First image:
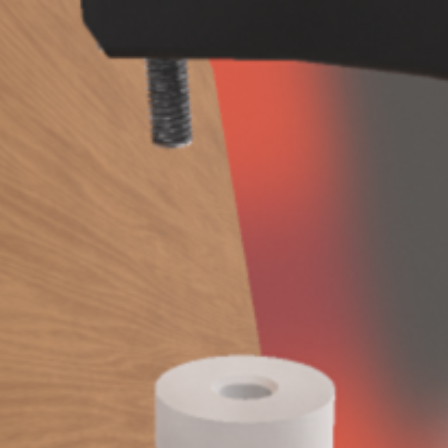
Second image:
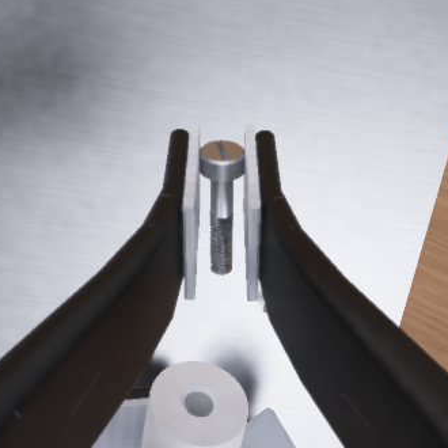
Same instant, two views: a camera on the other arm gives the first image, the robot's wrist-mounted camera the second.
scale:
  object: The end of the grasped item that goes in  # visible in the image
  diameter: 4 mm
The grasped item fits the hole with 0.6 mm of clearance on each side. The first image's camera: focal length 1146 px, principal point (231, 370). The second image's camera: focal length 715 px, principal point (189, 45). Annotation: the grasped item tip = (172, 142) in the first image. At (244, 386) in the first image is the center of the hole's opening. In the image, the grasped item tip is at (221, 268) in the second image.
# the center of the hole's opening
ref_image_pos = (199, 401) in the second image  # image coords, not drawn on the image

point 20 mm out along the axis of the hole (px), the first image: (247, 184)
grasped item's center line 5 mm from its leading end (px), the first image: (168, 88)
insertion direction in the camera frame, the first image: [-0.01, 0.93, 0.36]
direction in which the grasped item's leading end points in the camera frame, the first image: [0.05, 0.87, 0.49]
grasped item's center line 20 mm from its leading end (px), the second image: (222, 168)
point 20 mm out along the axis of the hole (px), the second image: (217, 314)
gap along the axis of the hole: 23.5 mm
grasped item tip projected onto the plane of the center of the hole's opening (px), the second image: (200, 368)
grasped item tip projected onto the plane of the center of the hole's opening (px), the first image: (174, 379)
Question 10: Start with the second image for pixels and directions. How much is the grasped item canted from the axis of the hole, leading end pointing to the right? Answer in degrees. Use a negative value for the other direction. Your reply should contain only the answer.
9
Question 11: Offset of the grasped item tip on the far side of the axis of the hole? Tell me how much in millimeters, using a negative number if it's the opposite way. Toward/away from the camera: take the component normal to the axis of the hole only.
7.1
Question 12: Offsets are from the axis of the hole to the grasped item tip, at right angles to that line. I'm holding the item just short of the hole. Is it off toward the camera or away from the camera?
It's off away from the camera.
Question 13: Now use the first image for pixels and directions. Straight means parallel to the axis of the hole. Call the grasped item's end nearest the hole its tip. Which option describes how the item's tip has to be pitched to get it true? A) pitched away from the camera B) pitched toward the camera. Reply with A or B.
B
